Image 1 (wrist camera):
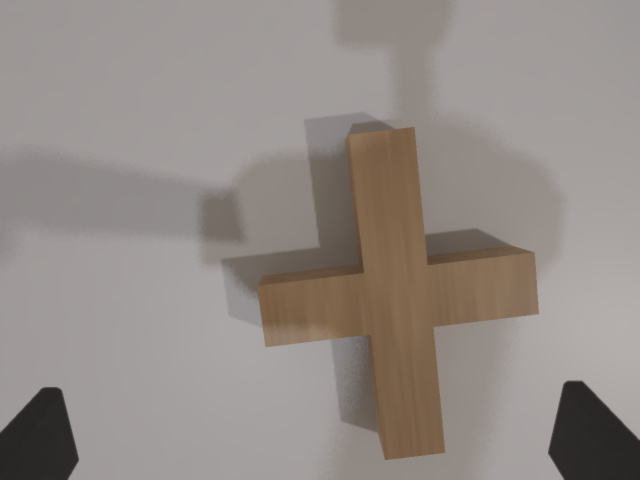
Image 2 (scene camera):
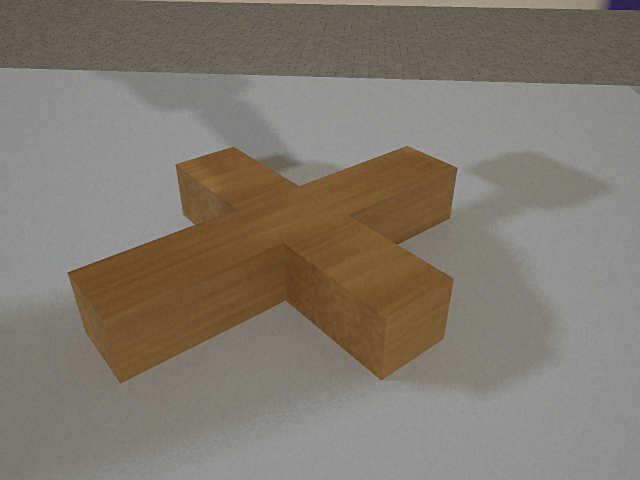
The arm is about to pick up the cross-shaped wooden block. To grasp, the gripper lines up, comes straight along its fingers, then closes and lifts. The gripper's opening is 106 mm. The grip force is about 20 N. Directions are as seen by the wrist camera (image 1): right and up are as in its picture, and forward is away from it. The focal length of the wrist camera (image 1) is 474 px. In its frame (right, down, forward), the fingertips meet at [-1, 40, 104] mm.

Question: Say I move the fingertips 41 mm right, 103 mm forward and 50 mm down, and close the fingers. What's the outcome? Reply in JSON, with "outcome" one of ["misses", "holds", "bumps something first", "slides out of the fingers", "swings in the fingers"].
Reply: {"outcome": "holds"}
